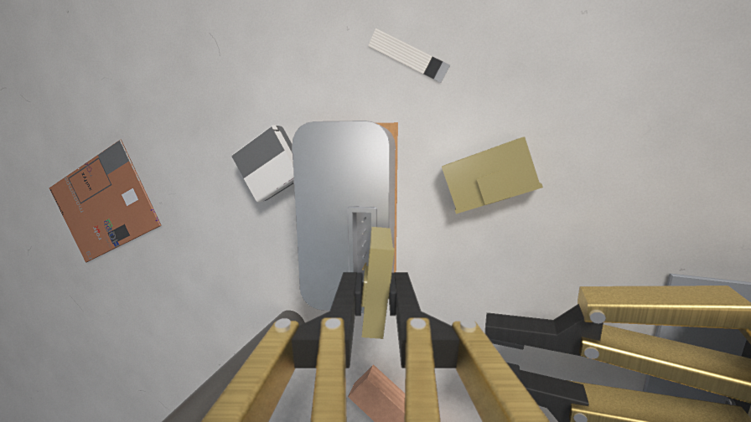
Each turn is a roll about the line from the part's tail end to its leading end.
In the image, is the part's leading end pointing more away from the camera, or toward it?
away
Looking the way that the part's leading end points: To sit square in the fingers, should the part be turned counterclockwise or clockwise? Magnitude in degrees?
counterclockwise, 5°
